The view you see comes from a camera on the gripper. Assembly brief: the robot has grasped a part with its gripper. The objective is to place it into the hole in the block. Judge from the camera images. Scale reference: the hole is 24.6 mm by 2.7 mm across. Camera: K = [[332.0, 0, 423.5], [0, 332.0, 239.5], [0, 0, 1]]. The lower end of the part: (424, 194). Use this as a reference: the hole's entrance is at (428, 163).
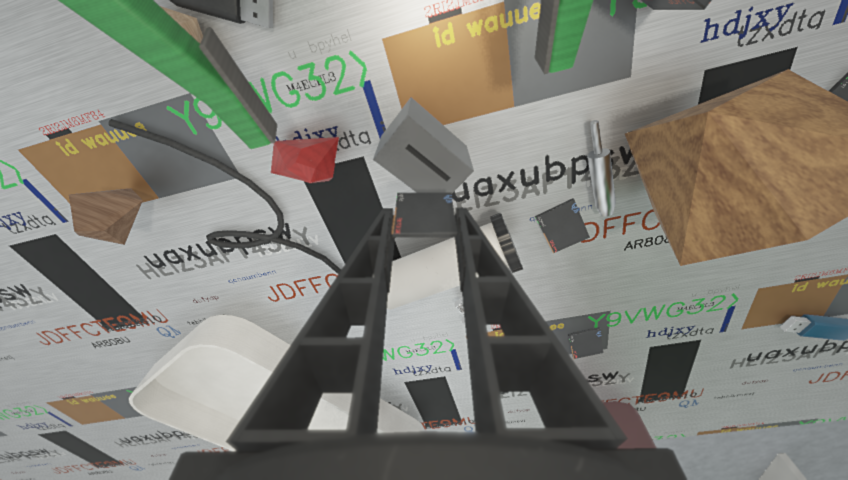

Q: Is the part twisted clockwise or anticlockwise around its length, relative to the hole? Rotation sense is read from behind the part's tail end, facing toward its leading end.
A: anticlockwise
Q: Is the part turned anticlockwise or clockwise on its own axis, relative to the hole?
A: anticlockwise
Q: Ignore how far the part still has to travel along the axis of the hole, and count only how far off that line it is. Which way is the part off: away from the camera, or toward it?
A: away
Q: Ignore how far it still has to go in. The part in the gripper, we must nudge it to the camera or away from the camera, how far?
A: To the camera, 11.2 mm.
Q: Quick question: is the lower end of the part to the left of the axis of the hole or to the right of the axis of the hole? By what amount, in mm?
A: left, 1.8 mm
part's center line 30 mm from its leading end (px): (424, 232)
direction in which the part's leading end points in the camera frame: [0.00, -0.58, 0.81]
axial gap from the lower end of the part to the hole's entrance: 8.2 mm
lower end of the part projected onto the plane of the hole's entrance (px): (424, 186)
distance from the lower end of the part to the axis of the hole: 11.3 mm
